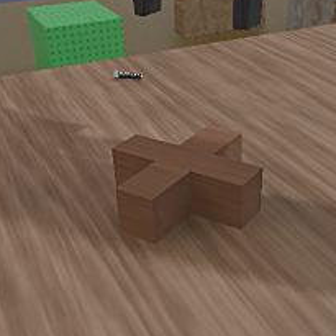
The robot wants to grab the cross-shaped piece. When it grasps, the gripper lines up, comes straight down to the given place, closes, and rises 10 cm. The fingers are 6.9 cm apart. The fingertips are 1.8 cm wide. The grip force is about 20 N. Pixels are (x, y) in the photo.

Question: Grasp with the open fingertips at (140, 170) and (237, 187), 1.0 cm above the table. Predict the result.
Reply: A finger hits the cross-shaped piece on the way in.
